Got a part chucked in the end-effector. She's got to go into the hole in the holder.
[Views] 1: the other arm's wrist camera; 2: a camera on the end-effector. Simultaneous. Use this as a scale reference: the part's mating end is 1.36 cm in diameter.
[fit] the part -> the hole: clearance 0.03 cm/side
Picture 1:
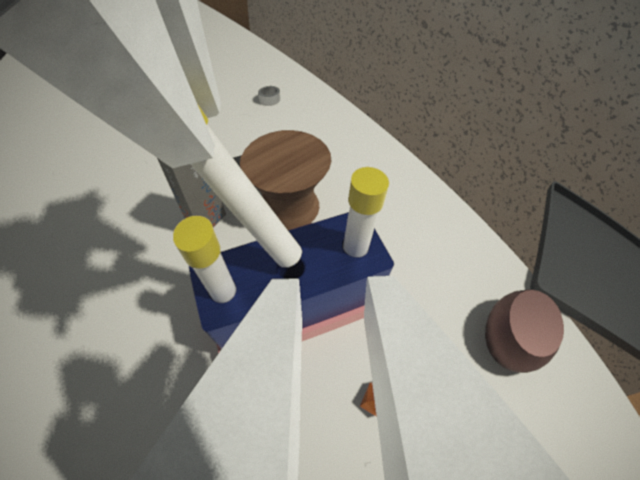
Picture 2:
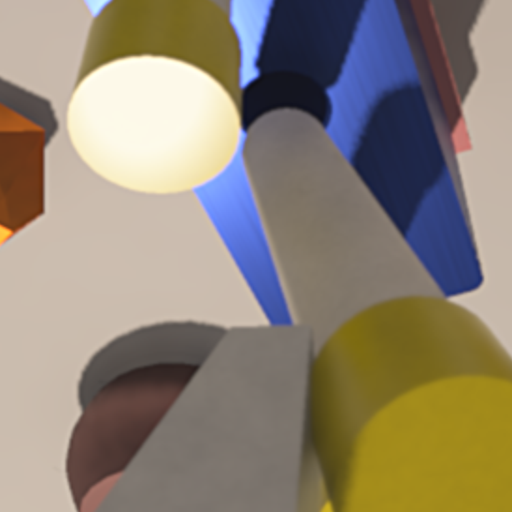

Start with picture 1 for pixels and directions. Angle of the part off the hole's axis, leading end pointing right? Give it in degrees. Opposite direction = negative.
23
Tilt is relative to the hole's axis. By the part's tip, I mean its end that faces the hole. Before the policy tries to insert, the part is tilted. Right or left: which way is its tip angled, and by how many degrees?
Right, 23 degrees
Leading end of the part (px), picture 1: x=289, y=256
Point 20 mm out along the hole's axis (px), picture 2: x=284, y=192
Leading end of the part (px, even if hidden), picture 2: x=285, y=151
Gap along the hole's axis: 10.6 mm
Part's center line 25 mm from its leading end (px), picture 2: x=309, y=198
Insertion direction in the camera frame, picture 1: [-0.03, 0.54, 0.84]
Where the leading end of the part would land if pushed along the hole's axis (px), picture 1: x=290, y=266
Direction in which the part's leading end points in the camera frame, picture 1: [0.39, 0.58, 0.72]
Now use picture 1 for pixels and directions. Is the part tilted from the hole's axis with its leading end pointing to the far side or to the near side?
Near side
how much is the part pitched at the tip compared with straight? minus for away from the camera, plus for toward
+10°
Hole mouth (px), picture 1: x=290, y=266
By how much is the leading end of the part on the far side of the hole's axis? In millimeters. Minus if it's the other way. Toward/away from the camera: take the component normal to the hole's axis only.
0.2
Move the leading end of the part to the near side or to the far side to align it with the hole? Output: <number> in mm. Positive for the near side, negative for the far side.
0.2
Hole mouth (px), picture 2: x=283, y=110
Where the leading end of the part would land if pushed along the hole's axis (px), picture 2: x=284, y=110
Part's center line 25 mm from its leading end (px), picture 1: x=264, y=225
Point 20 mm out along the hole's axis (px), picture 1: x=288, y=246
